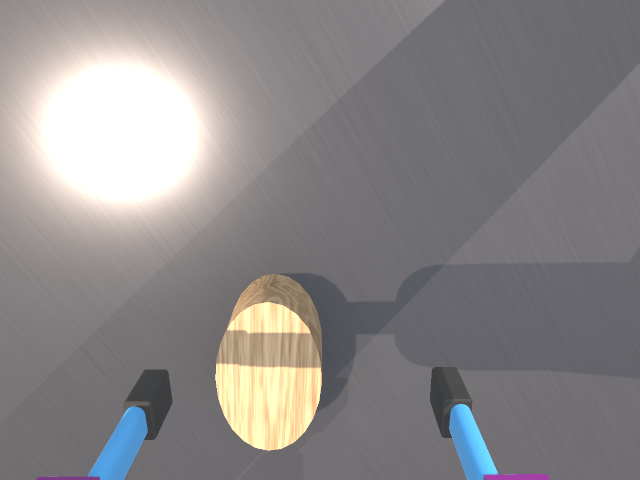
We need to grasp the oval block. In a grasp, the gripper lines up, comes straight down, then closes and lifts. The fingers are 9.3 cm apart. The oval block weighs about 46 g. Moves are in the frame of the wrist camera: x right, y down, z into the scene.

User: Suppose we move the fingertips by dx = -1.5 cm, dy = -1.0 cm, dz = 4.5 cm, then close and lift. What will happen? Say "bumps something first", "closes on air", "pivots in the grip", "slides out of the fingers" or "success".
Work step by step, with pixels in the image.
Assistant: Open fingertips: (169, 334) and (373, 332)
Their height above the table: 1.1 cm
Way in: clear.
The fingers overlap it by 1.8 cm from their tips.
Width at the pads: 4.3 cm
Once gripped, the pads press on it about 5° from head-on.
Weight: about 46 g
Center of mass: (272, 361), 1.3 cm horizontally from the middle of where it's gripped
The pads can hold that.
Answer: success

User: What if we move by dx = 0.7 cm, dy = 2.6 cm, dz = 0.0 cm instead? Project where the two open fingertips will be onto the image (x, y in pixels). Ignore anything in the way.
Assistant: (190, 458) and (450, 456)

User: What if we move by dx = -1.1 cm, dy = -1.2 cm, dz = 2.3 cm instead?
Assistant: (160, 340) and (389, 338)

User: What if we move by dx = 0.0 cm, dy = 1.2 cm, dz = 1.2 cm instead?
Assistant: (181, 407) and (423, 405)
